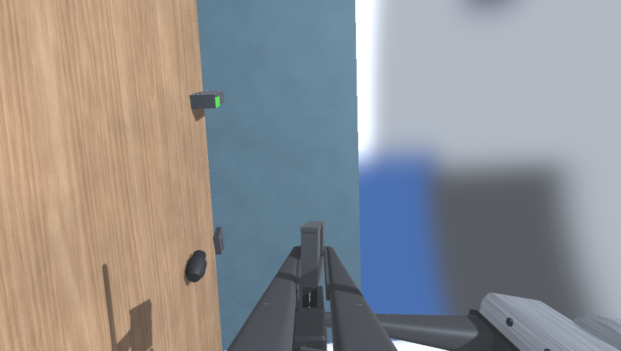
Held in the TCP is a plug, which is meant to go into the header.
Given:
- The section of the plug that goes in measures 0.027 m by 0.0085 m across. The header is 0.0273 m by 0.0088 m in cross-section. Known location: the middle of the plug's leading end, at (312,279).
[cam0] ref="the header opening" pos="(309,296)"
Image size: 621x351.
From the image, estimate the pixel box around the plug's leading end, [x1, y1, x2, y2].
[300, 272, 323, 287]
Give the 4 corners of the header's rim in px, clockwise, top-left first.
(302,287), (317,287), (317,307), (300,307)
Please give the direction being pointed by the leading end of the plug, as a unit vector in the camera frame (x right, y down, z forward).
[-0.01, 1.00, -0.02]
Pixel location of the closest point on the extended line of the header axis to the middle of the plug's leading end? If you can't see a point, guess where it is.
(309,277)
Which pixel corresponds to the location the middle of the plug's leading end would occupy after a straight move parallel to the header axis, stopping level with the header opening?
(312,298)
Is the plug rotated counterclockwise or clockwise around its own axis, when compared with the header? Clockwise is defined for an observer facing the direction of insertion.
Clockwise
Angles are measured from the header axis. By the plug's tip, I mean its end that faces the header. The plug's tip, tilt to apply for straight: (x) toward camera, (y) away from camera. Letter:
y
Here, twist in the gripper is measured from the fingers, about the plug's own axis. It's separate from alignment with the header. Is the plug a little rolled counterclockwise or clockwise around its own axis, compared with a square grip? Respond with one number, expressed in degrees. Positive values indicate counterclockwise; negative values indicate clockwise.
-8
